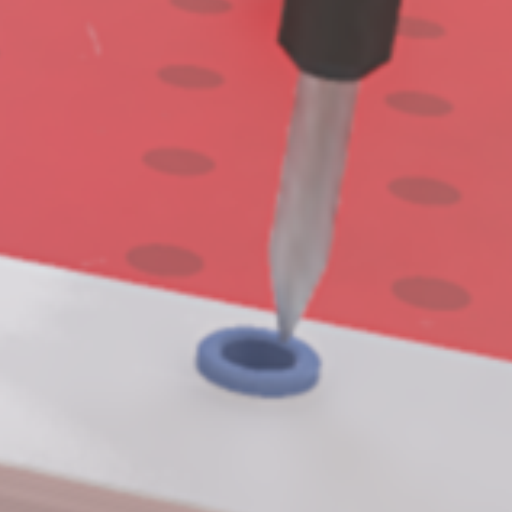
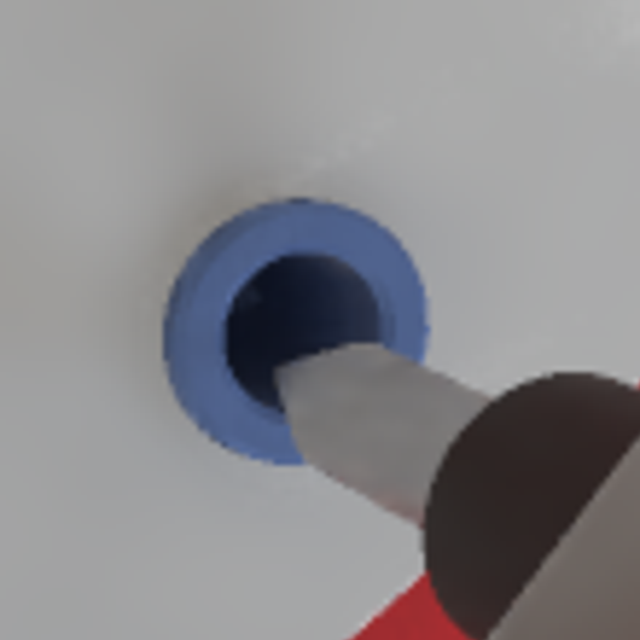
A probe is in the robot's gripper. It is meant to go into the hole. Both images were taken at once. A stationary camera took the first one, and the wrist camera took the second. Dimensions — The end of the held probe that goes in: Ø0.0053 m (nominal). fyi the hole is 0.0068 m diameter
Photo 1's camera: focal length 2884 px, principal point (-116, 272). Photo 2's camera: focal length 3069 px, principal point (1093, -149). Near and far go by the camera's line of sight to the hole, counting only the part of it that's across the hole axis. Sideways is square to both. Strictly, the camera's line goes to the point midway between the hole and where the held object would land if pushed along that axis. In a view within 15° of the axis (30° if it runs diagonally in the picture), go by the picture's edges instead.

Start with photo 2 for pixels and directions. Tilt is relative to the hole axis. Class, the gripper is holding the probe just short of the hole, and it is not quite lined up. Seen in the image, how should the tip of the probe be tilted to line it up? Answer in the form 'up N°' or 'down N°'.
down 3°

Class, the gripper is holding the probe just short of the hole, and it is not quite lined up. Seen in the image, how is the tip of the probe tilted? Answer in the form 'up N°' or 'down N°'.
up 3°

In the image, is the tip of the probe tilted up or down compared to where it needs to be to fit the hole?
up

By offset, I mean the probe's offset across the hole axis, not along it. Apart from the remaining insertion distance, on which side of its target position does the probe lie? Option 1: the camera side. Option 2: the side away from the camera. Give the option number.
1

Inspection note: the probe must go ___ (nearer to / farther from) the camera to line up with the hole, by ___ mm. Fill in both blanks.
Farther from, 0.8 mm

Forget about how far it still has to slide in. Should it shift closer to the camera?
No

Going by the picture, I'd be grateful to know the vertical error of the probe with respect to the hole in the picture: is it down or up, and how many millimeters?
Down, 1.8 mm

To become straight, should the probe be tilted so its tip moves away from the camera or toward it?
It should be tilted so its tip moves away from the camera.

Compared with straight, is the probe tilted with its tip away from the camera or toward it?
It's tilted with its tip toward the camera.

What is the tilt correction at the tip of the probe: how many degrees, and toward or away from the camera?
3° away from the camera
